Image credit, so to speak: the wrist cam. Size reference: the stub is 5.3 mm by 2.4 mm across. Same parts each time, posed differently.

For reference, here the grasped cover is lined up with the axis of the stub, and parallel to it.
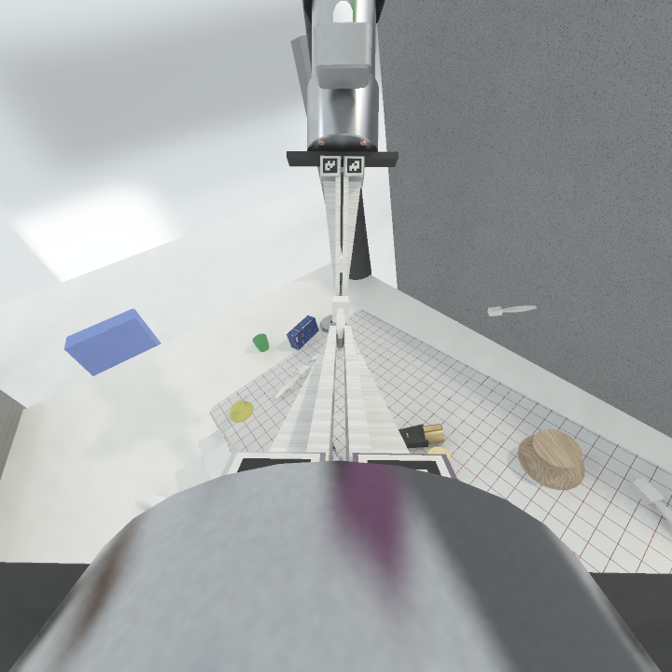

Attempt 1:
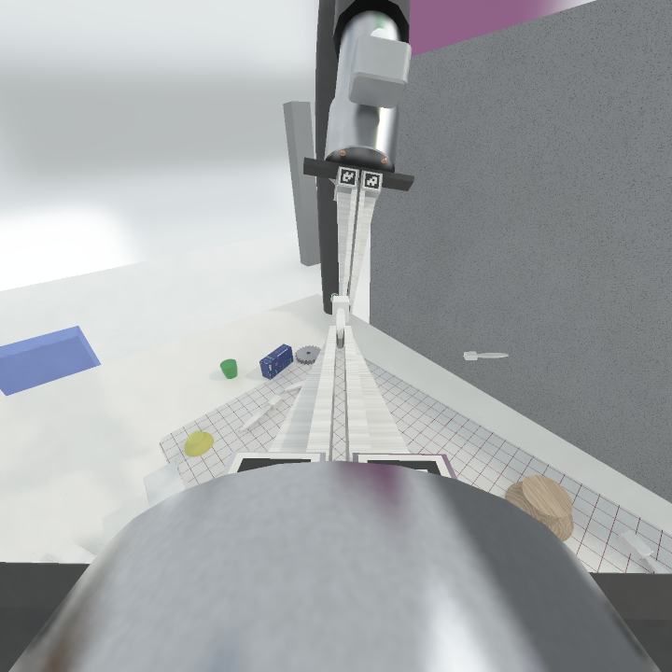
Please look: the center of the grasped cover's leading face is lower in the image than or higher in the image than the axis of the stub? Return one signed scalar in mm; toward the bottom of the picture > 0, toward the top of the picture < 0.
-3
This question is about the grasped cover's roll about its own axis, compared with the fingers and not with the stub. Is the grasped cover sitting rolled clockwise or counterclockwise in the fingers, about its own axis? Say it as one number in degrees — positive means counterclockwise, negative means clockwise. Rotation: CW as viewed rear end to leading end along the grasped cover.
0
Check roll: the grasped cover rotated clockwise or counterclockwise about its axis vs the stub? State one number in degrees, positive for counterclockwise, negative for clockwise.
7

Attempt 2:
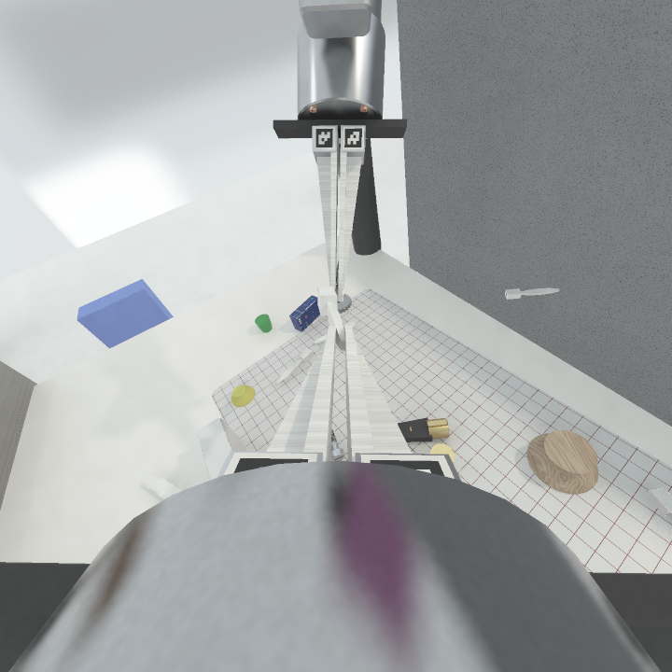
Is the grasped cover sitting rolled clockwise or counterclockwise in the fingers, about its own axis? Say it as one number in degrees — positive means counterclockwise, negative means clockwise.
0
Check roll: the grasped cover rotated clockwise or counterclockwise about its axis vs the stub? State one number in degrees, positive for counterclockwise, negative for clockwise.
0

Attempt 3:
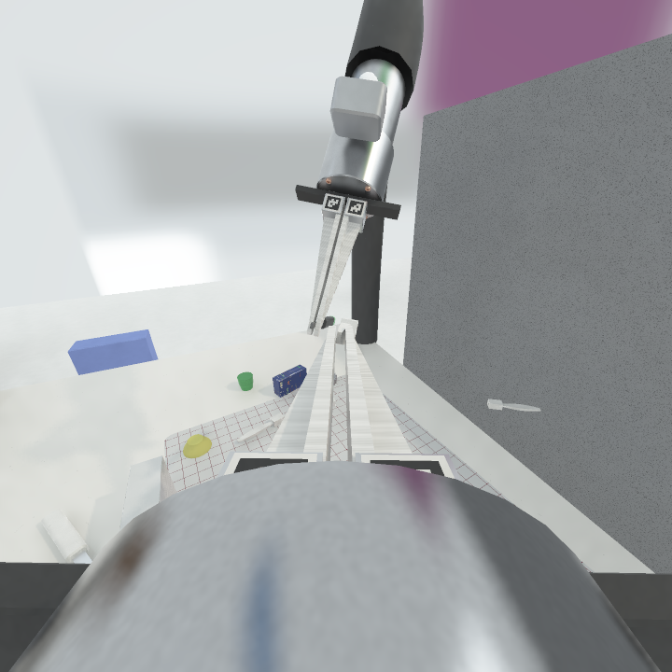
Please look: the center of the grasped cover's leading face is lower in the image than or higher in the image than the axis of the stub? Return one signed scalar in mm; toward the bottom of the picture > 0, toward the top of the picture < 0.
2
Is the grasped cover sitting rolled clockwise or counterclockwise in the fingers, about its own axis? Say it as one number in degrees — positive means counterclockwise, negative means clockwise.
-11
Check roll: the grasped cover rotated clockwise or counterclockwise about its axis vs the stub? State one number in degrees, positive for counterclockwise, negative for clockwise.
1

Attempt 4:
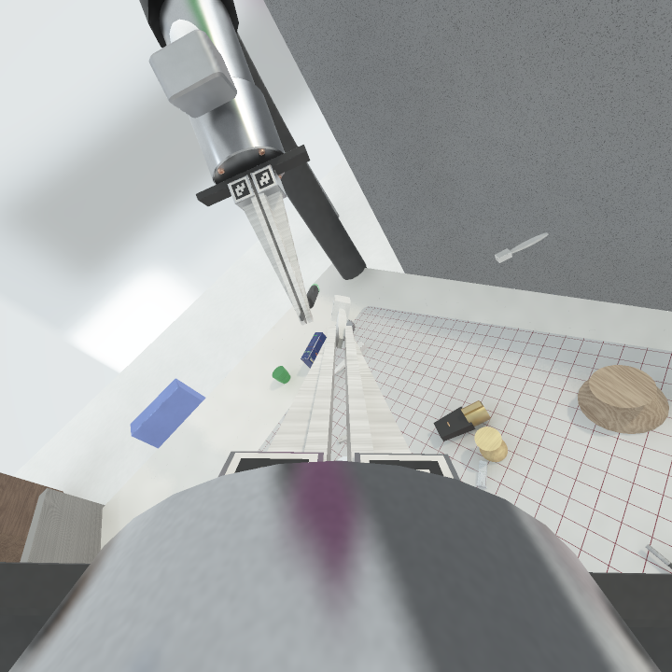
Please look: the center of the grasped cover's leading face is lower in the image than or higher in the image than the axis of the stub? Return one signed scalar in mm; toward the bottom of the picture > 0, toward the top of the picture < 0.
-11
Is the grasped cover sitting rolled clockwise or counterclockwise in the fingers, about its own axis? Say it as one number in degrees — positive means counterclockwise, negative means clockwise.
-10
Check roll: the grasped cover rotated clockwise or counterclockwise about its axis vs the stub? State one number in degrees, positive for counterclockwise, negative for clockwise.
-32

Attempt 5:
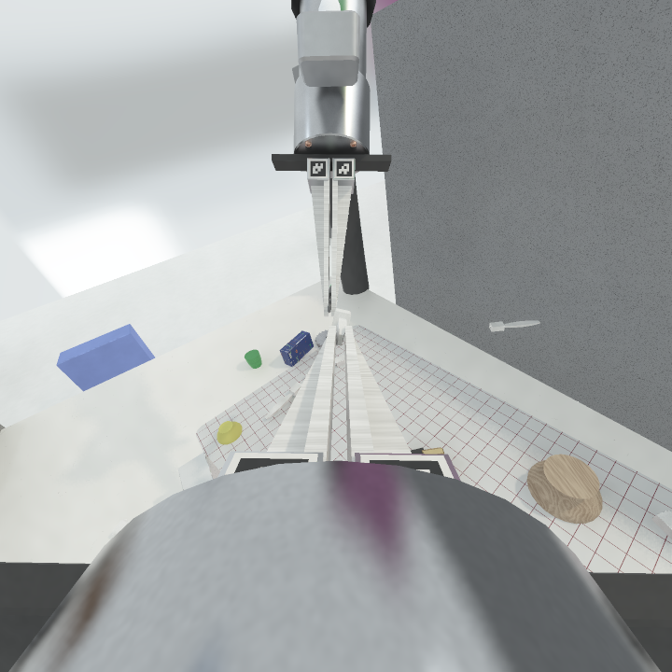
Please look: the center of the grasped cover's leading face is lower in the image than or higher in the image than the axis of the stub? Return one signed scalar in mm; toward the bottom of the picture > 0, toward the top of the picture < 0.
7
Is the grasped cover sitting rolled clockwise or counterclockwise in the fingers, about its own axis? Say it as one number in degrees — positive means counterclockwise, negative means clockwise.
-12
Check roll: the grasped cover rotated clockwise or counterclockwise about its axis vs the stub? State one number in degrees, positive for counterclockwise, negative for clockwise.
-12

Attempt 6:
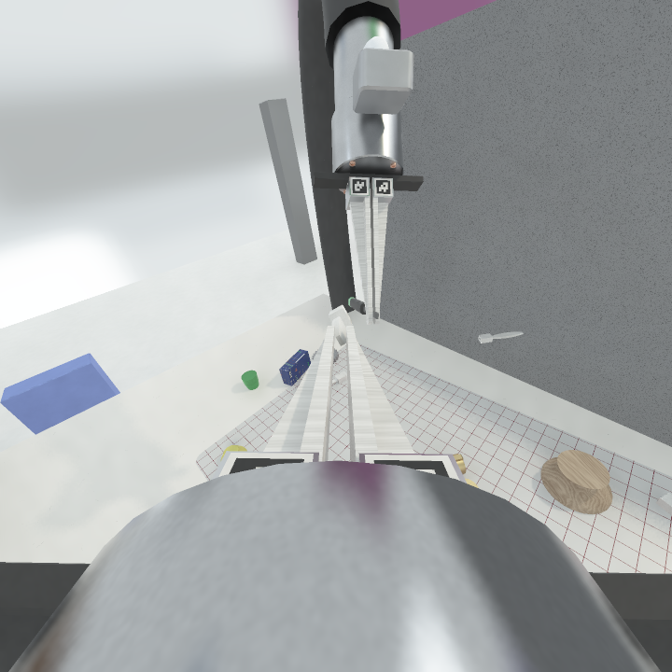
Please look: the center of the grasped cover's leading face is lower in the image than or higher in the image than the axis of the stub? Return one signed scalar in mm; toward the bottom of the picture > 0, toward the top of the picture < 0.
-1
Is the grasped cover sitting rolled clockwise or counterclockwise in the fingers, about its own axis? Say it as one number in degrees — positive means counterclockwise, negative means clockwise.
30
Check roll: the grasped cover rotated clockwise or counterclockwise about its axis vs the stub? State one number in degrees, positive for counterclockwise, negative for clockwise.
29

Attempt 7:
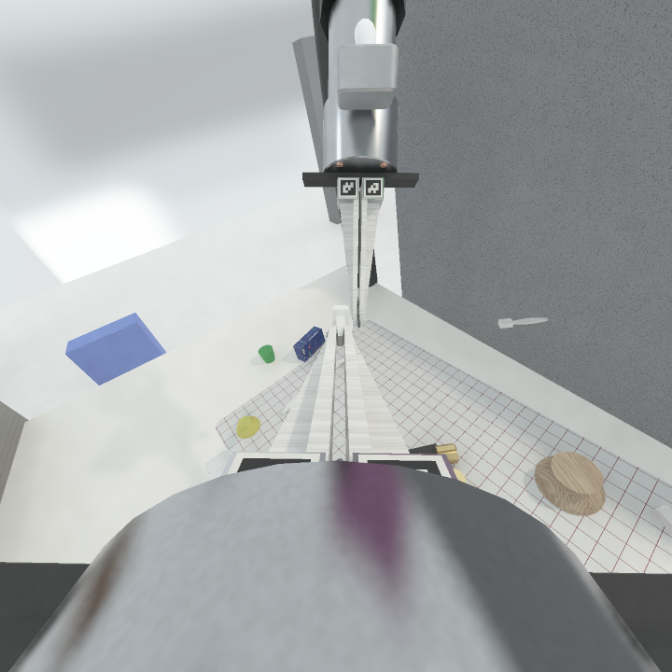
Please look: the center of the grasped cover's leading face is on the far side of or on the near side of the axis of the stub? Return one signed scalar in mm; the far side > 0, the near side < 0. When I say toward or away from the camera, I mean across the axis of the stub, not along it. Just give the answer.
-13
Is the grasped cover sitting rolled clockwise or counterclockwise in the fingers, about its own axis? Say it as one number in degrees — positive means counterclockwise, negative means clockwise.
0
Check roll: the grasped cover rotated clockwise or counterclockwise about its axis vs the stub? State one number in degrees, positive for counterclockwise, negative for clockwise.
0
